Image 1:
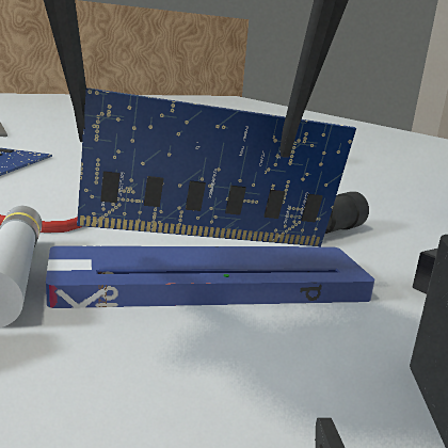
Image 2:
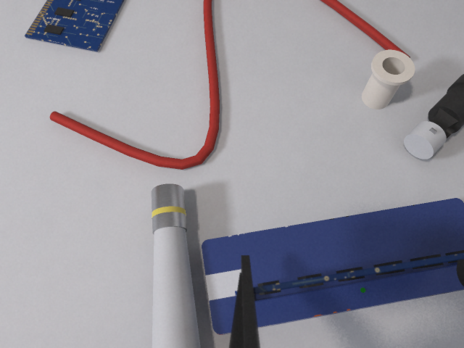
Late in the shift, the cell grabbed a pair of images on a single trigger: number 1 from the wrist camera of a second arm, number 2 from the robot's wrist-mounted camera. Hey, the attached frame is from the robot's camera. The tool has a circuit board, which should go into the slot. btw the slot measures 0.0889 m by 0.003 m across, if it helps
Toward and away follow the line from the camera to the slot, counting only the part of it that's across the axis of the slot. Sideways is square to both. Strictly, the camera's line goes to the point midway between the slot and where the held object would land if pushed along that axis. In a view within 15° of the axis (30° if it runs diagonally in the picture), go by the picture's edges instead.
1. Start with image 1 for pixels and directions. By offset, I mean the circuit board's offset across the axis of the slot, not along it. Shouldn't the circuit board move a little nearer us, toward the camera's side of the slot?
No
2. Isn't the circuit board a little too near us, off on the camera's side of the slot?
Yes
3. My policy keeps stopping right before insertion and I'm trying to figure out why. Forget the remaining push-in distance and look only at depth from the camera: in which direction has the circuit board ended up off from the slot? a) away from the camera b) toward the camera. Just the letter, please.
b
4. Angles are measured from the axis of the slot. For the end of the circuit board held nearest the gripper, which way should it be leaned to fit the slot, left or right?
left
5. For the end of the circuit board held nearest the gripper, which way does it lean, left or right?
right
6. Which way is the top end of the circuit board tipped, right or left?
It's tipped right.
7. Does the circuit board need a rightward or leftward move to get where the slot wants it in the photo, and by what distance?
Rightward, 7.5 mm
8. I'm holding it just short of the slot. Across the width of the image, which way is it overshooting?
To the left.
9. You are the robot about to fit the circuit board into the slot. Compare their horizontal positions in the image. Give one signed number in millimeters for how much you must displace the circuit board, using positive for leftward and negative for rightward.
-7.5 mm
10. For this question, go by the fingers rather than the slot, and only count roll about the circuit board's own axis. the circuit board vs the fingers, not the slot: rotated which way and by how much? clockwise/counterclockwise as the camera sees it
counterclockwise, 9°
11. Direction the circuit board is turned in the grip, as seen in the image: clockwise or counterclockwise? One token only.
counterclockwise
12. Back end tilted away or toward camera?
toward
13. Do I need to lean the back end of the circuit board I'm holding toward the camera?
No.
